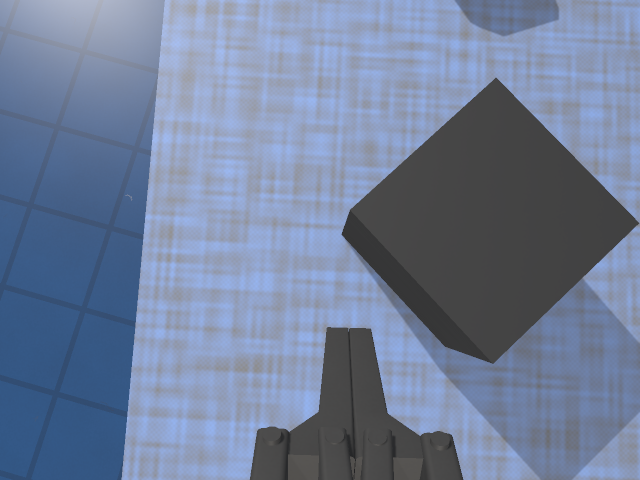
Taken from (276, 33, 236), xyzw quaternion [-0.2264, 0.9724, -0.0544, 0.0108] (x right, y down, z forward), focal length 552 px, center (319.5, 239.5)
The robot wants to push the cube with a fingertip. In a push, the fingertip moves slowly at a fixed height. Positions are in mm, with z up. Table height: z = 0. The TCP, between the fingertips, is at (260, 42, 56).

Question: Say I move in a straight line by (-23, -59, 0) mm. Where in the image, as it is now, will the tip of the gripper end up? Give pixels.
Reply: (487, 218)

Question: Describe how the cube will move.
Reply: It slides along with almost no turn.

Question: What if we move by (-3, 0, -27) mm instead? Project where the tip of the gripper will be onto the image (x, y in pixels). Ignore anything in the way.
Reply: (349, 346)

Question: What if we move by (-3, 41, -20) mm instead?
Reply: (299, 455)

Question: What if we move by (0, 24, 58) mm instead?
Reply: (312, 477)
